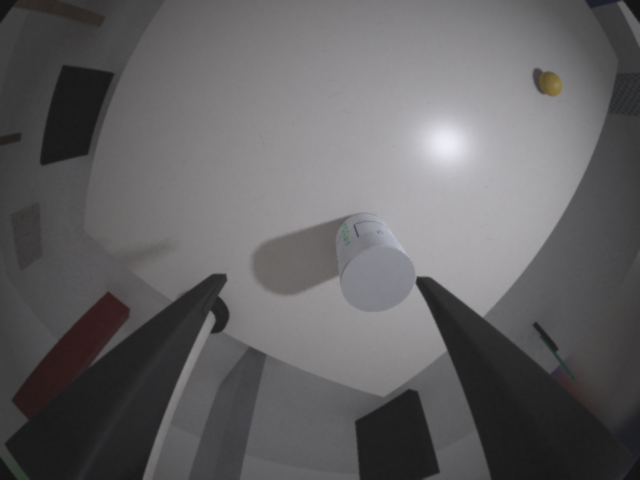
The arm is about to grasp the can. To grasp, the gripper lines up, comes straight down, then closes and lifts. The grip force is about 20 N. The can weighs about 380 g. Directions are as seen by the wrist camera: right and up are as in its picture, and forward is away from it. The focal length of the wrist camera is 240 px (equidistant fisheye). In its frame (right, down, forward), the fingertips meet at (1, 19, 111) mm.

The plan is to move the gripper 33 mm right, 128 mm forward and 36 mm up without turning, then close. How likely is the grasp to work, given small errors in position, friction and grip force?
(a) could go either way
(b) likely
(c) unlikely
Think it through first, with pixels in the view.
Open fingertips: (306, 222) and (397, 224)
Their height above the table: 73 mm
Way in: clear.
Between the pads: nothing. They close 7 mm to the side of it.
Answer: c
